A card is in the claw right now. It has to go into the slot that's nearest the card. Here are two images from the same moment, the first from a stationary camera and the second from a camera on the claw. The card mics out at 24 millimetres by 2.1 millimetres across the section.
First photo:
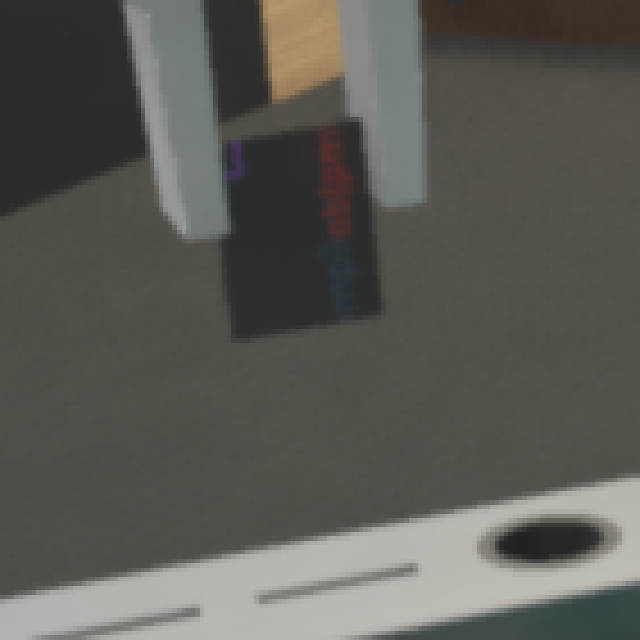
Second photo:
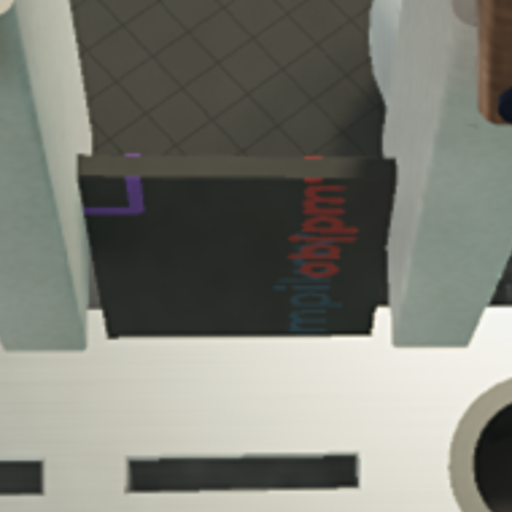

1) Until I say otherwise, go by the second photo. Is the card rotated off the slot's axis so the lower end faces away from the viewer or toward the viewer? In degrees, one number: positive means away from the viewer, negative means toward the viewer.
0
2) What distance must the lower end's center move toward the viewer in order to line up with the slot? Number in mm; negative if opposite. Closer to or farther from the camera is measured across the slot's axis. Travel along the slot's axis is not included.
-0.2
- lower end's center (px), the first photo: (307, 327)
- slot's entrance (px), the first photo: (337, 583)
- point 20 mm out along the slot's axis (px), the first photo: (324, 466)
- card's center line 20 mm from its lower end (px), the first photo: (293, 204)
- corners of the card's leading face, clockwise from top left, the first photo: (229, 338), (381, 312), (384, 315), (232, 342)
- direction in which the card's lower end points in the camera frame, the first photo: [0.07, 0.95, 0.31]
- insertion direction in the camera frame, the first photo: [0.07, 0.95, 0.31]
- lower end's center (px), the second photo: (241, 328)
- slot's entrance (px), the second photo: (243, 472)
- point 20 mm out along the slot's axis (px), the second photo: (243, 412)
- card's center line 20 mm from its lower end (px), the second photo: (240, 234)
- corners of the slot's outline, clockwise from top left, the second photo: (128, 458), (357, 454), (358, 486), (127, 490)
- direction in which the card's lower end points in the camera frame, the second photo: [-0.15, 0.35, 0.93]
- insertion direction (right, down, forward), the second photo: [-0.15, 0.35, 0.93]
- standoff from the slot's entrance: 43.5 mm
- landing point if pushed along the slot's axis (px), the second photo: (242, 474)
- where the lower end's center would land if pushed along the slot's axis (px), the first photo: (336, 584)
